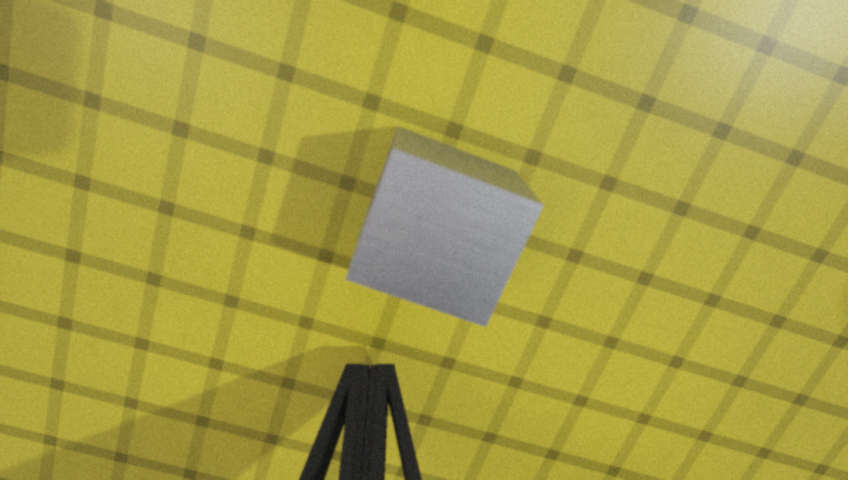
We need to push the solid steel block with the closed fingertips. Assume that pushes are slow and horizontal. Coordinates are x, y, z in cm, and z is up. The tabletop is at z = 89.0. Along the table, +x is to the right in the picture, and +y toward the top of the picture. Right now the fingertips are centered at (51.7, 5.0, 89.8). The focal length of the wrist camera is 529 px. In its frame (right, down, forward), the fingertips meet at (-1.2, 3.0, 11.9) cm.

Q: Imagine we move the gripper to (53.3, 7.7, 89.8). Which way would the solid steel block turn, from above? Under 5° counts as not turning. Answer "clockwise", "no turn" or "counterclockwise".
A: counterclockwise

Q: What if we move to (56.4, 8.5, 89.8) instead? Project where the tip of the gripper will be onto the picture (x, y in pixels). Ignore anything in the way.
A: (596, 223)

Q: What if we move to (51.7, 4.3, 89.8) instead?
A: (372, 398)
